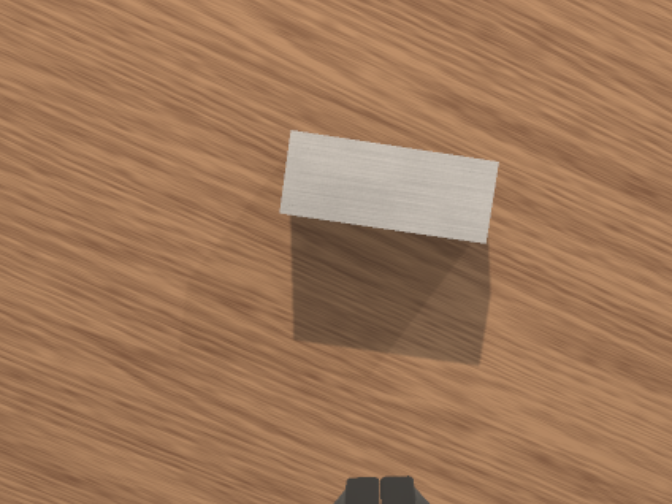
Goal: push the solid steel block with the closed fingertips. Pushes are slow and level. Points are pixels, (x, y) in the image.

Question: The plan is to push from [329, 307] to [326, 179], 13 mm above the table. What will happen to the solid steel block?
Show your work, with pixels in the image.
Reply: In the image, it goes mostly up.
The center of mass is at [388, 188].
The push's line passes left of the center of mass.
Pushing up, left of the center of mass, turns it clockwise.
Answer: It slides, and turns clockwise by about 30° (seen from above).
